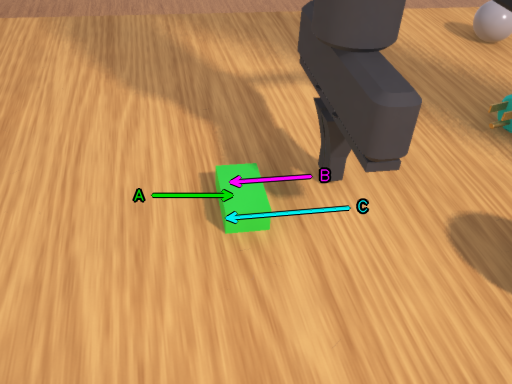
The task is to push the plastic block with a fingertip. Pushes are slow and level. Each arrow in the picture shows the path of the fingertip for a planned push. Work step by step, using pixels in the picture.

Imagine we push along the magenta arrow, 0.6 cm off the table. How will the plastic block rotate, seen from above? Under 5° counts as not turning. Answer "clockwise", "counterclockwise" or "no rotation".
Center of mass: (241, 196)
Path: (310, 176) to (231, 182)
Looking along the push, its line passes 1.7 cm right of the center of mass.
Pushing on the right turns it counterclockwise.
Answer: counterclockwise
